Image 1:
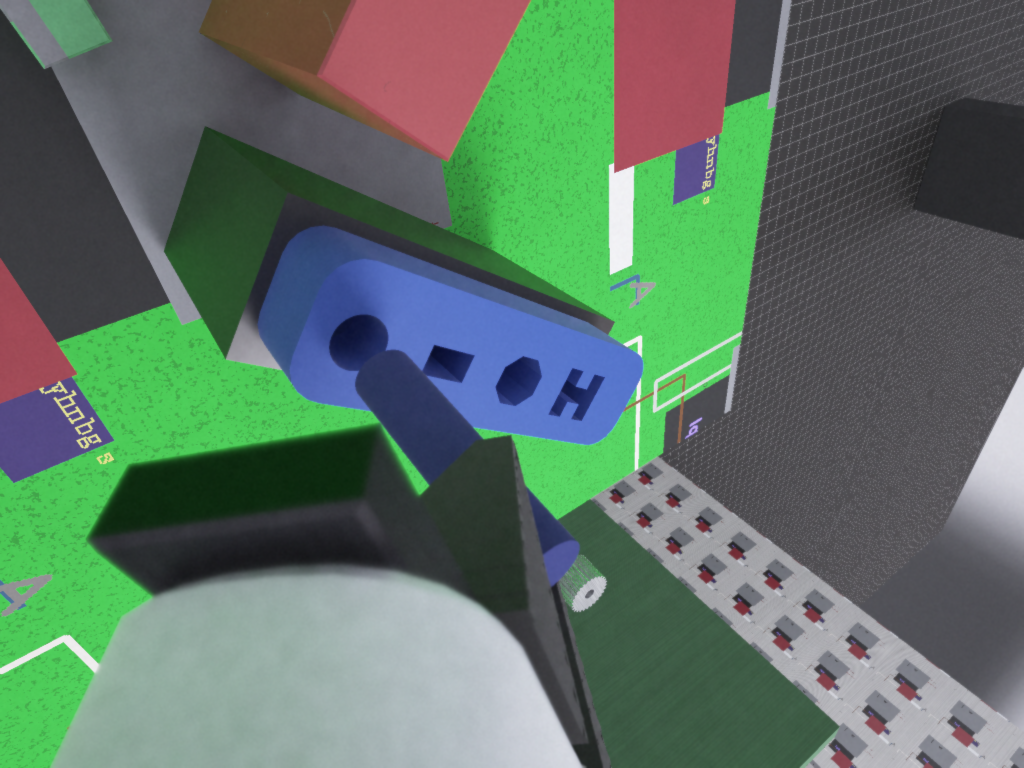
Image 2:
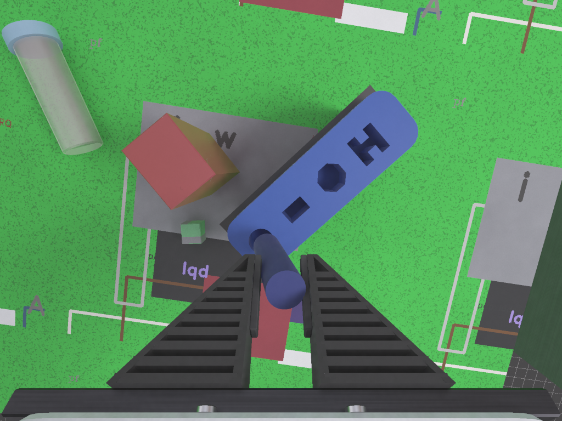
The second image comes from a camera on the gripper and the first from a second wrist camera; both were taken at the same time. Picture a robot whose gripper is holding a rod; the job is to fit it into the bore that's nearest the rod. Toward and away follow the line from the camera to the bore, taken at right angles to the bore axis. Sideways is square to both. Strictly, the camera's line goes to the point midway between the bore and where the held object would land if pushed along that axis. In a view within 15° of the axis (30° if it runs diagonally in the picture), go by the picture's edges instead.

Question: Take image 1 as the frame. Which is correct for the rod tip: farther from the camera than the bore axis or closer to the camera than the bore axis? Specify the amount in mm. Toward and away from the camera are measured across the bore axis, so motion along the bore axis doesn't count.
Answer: farther, 3.1 mm
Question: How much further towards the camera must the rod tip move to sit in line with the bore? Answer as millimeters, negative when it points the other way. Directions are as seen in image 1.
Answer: 3.1
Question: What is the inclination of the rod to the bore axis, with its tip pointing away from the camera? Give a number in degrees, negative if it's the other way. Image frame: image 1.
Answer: -9
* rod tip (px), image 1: (384, 375)
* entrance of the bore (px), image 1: (359, 343)
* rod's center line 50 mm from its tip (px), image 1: (529, 549)
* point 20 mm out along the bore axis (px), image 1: (400, 386)
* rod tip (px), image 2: (266, 246)
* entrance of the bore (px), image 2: (261, 241)
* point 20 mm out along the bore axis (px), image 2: (258, 251)
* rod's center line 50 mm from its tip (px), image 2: (283, 284)
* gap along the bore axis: 10.1 mm
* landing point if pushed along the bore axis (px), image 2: (267, 241)
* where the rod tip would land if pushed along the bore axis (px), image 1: (364, 354)
